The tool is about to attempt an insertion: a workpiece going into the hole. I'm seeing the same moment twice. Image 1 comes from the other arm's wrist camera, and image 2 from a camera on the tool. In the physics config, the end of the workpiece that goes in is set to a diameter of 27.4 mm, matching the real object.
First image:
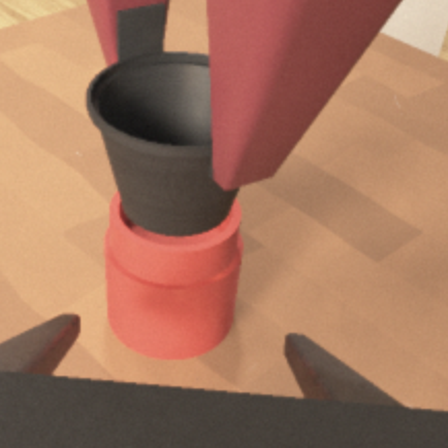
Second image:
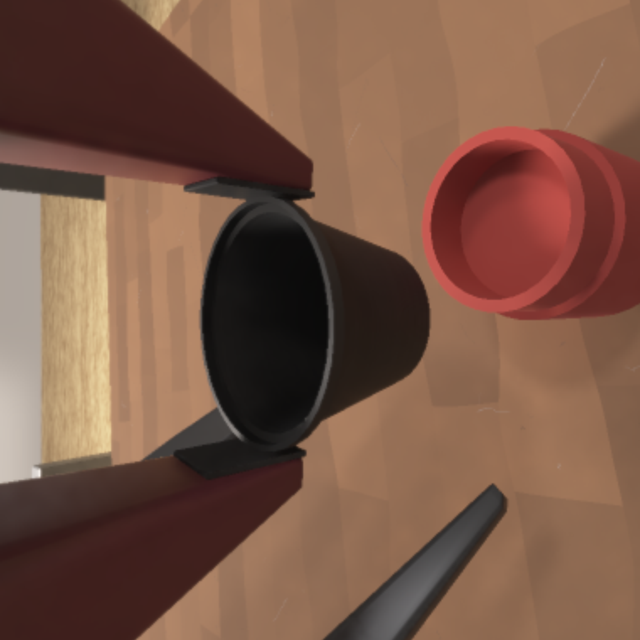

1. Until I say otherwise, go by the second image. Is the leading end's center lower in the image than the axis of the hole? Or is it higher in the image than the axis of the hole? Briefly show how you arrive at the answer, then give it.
Leading end at (378, 316), hole at (492, 219)
Gap along the axis ≈ 20.8 mm
Pushed straight in, it lands at (443, 314)
Its miss has a component of 96.6 px toward the bottom of the picture
Scale that way ≈ 4.54 px/mm
Offset = 96.6 / 4.54 = 21.3 mm
=> Lower

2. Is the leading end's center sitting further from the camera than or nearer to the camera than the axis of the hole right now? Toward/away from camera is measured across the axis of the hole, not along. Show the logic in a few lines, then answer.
The second image: leading end at (378, 316), hole at (492, 219)
The first image: leading end at (176, 201), hole at (175, 209)
Let g be the gap along the axis, d the offset away from the second image's camera, and s the offset downward in the second image
s ≈ 21.3 mm
In the second image it looks 18.2 mm out along the axis: 0.57 g + 0.81 d - 0.13 s = 18.2
In the first image it looks 1.8 mm out along the axis: 0.79 g - 0.29 d - 0.53 s = 1.8
Solving: g = 20.7 mm, d = 11.3 mm
=> Further
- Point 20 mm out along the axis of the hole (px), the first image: (178, 151)
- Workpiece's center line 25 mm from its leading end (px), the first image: (181, 112)
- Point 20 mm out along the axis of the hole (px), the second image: (430, 209)
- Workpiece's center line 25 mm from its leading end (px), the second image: (274, 320)
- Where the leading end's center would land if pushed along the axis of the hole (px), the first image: (173, 263)

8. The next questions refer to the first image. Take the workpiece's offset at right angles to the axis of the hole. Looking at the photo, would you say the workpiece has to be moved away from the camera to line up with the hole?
Yes

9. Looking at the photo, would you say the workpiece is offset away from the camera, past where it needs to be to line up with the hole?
No
